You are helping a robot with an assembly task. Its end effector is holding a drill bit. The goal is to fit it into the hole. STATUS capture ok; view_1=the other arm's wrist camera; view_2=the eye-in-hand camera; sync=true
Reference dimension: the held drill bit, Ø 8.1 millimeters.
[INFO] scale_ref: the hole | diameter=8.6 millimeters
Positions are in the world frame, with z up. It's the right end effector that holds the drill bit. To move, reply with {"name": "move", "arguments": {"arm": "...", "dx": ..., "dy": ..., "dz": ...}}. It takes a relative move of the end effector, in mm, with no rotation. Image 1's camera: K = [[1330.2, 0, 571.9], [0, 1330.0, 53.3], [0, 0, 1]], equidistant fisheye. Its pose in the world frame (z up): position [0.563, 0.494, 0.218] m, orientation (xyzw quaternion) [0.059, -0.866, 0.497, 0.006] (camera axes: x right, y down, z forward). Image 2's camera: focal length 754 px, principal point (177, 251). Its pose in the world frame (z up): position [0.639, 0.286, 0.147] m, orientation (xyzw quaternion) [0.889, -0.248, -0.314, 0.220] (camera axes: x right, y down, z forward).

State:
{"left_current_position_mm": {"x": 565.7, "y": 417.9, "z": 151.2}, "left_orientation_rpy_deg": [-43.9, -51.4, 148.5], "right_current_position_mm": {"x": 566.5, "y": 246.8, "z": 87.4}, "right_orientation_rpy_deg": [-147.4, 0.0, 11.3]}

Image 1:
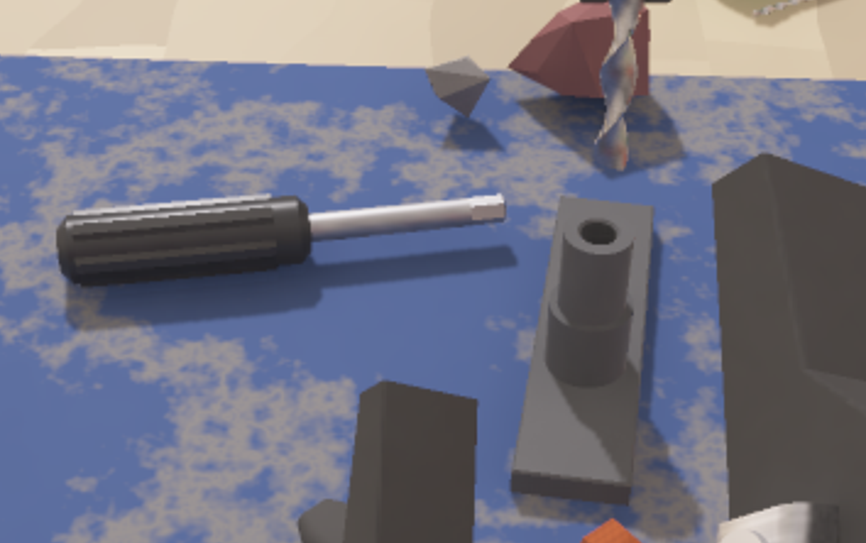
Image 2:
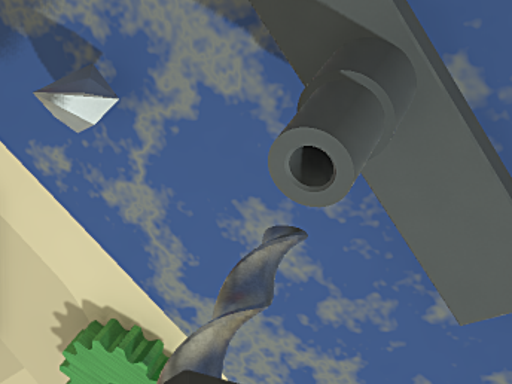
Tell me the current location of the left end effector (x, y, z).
{"x": 565.7, "y": 417.9, "z": 151.2}

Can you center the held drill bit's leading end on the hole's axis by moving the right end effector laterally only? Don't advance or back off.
{"name": "move", "arguments": {"arm": "right", "dx": 0.7, "dy": 3.7, "dz": 0.0}}

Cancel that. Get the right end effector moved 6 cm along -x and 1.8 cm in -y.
{"name": "move", "arguments": {"arm": "right", "dx": -60.0, "dy": -18.0, "dz": 0.0}}
